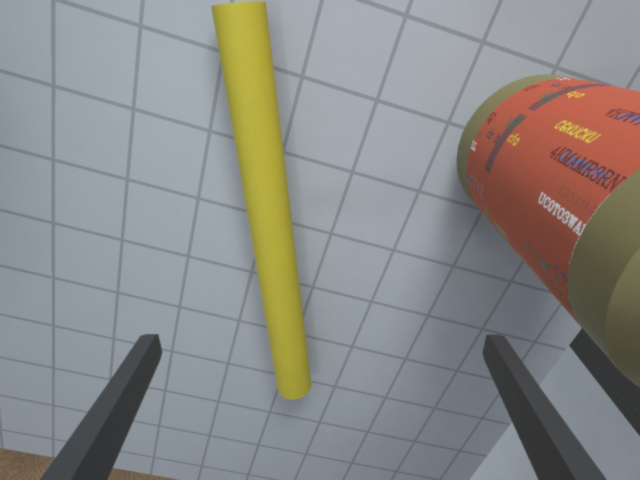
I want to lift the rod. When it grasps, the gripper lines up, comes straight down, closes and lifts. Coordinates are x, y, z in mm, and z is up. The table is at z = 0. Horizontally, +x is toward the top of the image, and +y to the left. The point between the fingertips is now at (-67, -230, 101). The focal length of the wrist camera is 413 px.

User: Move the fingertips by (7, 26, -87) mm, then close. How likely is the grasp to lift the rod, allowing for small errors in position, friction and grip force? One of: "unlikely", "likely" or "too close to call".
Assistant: too close to call

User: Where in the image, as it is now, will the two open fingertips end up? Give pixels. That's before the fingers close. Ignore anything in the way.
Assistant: (166, 201) and (362, 201)
